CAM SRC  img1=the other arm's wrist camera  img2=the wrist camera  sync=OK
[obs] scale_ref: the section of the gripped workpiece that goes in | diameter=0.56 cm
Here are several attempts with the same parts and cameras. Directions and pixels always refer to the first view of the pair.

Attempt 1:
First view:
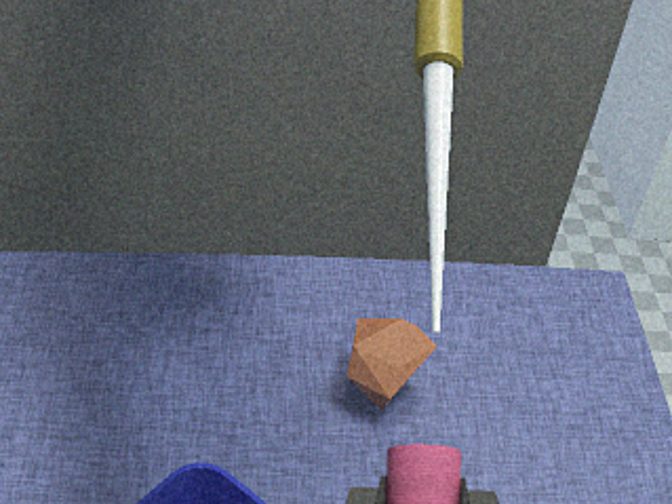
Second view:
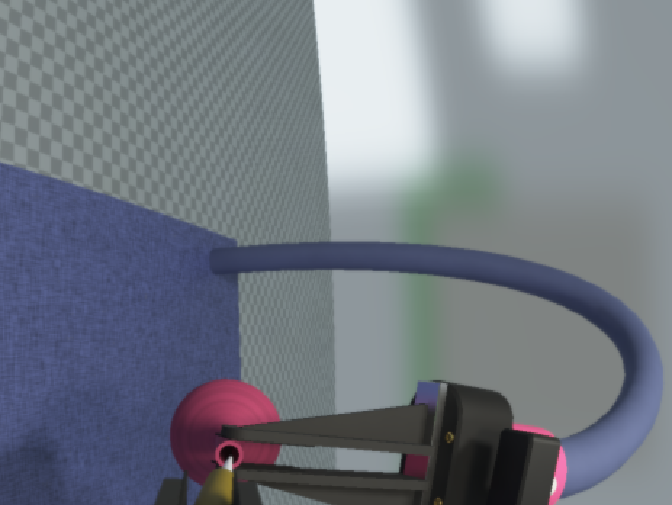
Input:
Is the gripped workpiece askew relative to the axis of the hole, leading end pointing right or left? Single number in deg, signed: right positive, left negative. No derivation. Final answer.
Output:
1
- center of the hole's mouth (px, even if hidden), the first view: (424, 451)
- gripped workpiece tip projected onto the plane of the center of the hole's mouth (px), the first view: (432, 451)
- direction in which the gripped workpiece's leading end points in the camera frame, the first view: [0.00, 0.95, -0.32]
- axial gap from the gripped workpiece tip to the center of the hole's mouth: 19 mm

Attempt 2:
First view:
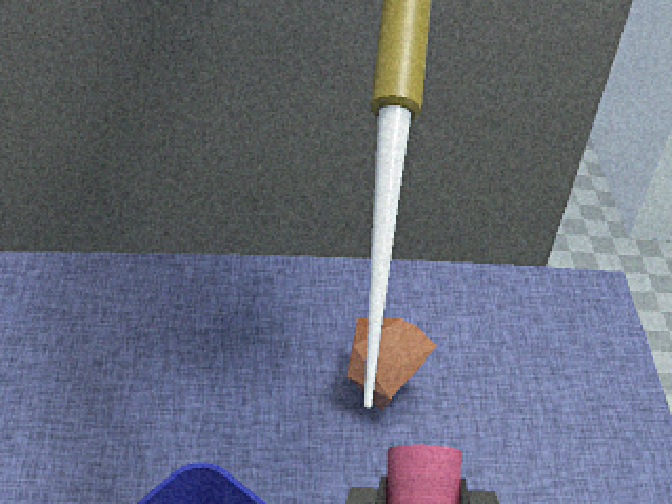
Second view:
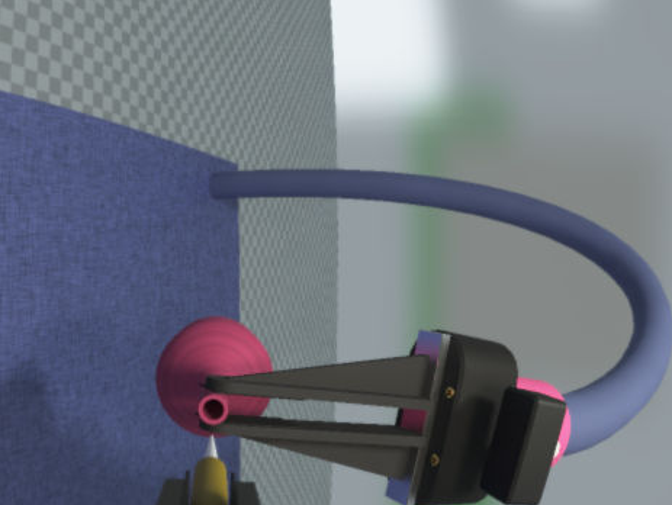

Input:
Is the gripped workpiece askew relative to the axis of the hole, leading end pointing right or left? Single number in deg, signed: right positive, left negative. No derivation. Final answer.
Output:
-2
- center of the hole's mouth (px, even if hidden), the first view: (424, 451)
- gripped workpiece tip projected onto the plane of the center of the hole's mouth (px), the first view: (365, 448)
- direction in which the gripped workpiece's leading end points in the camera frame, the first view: [-0.06, 0.96, -0.26]
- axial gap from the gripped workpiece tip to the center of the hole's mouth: 7 mm

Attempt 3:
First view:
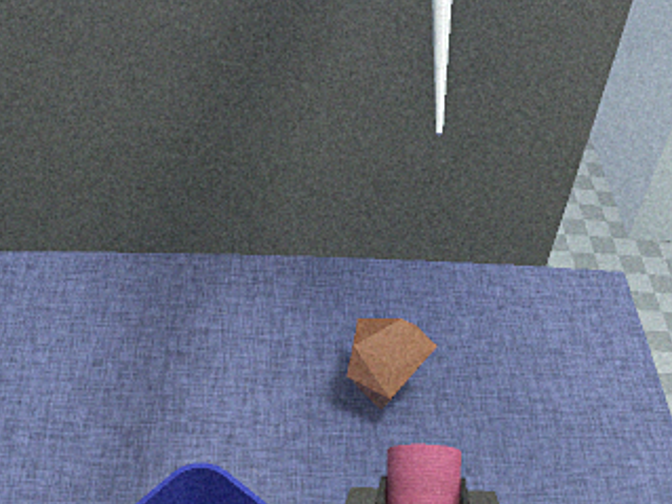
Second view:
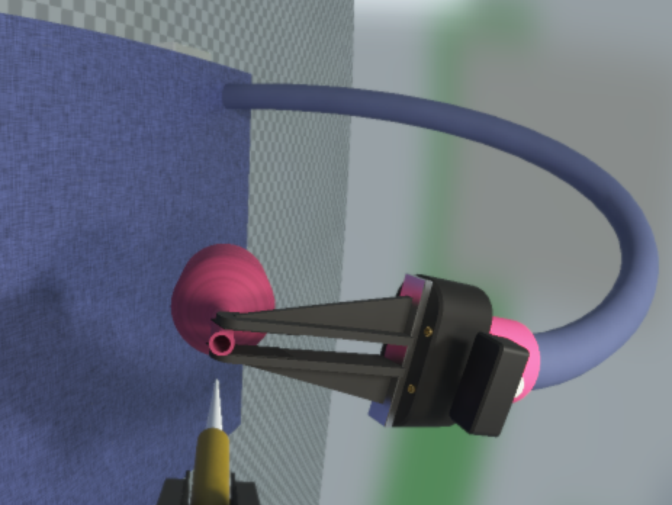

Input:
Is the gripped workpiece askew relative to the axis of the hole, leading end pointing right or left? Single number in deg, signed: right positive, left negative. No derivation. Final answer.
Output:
1
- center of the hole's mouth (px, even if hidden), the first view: (424, 451)
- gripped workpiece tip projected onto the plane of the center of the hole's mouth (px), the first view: (430, 453)
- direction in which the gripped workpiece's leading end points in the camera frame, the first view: [-0.01, 0.97, -0.25]
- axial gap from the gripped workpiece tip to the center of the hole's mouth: 57 mm

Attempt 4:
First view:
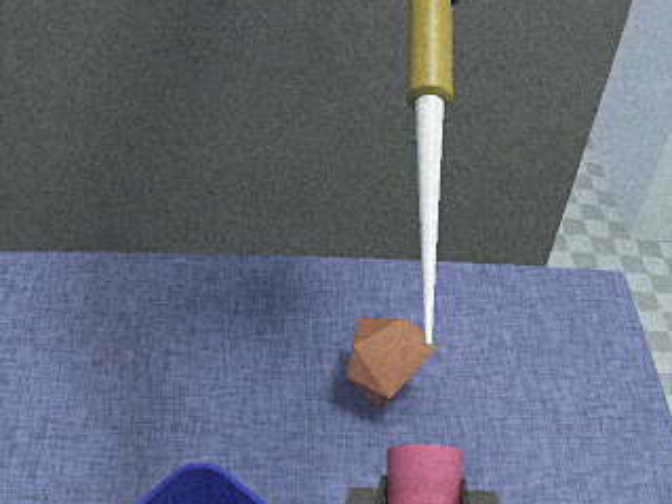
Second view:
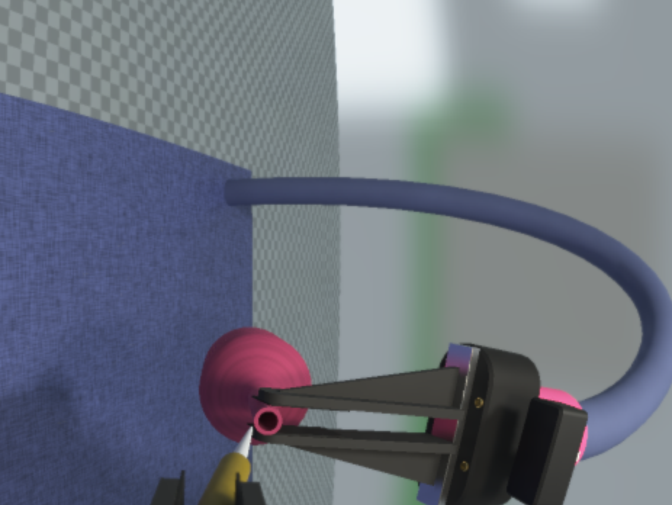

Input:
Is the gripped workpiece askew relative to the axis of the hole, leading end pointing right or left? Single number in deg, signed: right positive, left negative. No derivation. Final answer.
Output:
1
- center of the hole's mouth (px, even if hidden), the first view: (424, 451)
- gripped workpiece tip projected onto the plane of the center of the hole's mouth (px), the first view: (424, 460)
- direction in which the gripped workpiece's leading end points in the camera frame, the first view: [0.00, 0.92, -0.38]
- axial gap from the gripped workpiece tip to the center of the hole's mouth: 20 mm

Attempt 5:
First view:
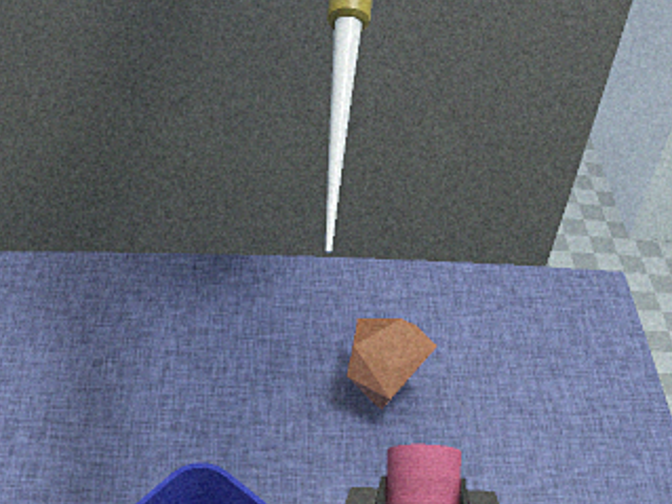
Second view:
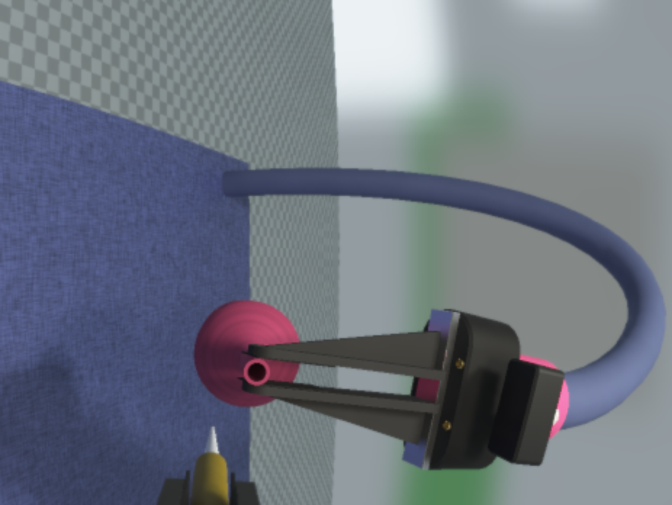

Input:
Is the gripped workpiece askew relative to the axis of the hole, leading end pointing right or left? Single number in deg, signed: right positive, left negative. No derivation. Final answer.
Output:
0
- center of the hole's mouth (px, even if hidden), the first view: (424, 451)
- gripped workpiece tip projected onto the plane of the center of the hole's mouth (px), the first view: (315, 464)
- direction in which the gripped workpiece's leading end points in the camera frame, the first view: [-0.02, 0.97, -0.25]
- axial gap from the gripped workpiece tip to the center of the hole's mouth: 39 mm

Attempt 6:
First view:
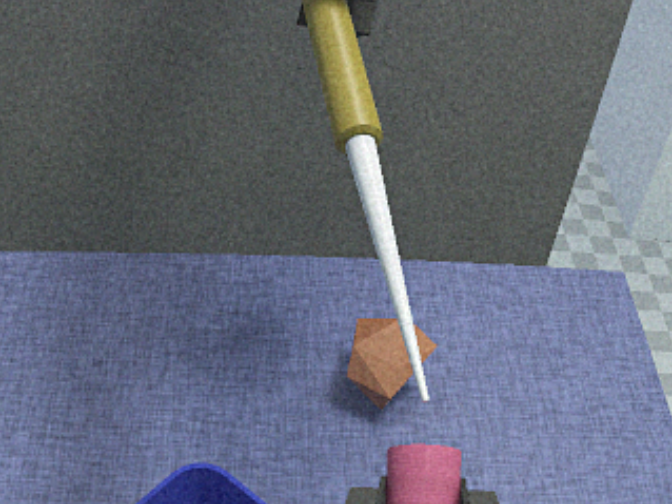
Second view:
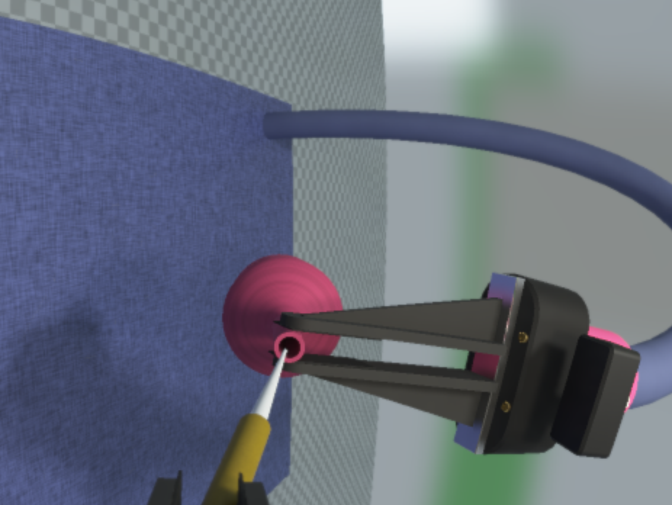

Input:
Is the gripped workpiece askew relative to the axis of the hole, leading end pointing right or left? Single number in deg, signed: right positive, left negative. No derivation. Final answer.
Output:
15
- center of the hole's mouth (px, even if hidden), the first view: (424, 451)
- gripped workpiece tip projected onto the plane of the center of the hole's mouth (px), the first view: (424, 453)
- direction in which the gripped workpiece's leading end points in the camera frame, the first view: [0.24, 0.89, -0.38]
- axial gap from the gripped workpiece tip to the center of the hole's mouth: 8 mm
